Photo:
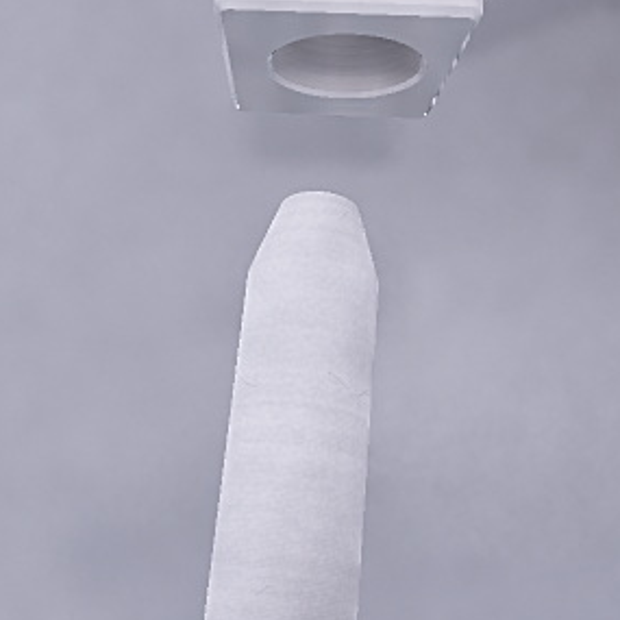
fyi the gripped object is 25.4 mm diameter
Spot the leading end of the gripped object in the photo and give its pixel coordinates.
x=319, y=211
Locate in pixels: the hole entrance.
x=345, y=69
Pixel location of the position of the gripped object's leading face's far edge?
x=318, y=229
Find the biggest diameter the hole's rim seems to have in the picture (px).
151 px
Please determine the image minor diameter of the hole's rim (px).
60 px
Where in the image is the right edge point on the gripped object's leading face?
x=359, y=214
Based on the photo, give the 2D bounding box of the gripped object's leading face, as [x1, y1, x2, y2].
[280, 191, 359, 229]
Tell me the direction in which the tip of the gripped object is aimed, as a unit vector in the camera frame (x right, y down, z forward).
[0.11, -0.94, 0.33]
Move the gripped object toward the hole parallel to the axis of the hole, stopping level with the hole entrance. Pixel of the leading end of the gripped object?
x=324, y=95
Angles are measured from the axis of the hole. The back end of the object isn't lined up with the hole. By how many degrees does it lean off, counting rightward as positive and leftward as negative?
-2°
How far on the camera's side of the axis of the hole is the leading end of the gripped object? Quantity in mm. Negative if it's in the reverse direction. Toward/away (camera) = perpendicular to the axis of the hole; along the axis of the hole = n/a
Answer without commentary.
-13.5
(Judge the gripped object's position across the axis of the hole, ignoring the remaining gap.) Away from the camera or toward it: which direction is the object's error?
Away from the camera.
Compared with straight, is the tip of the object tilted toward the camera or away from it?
The tip is tilted 16° away from the camera.
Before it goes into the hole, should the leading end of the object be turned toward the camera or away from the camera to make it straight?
toward
